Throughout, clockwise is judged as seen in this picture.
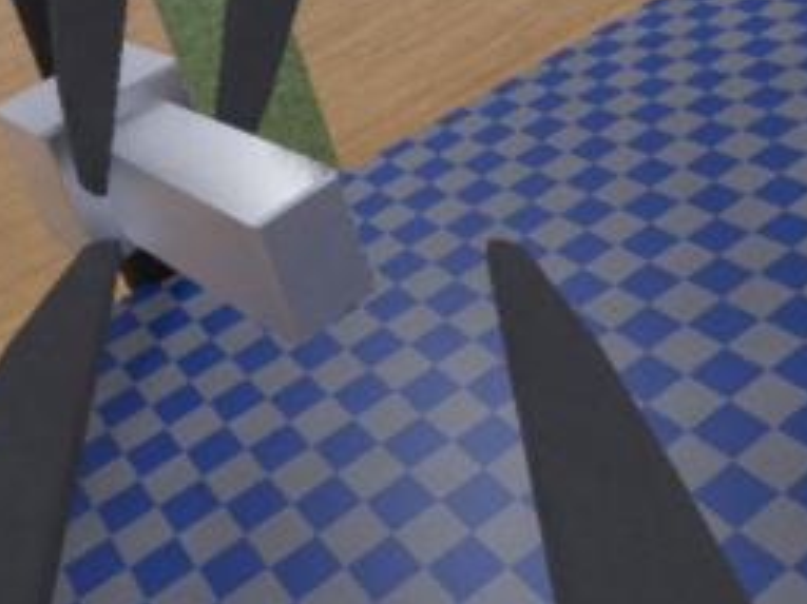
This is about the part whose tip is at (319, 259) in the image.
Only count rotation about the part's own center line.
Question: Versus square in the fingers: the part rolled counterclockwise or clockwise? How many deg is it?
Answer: Counterclockwise, 29°
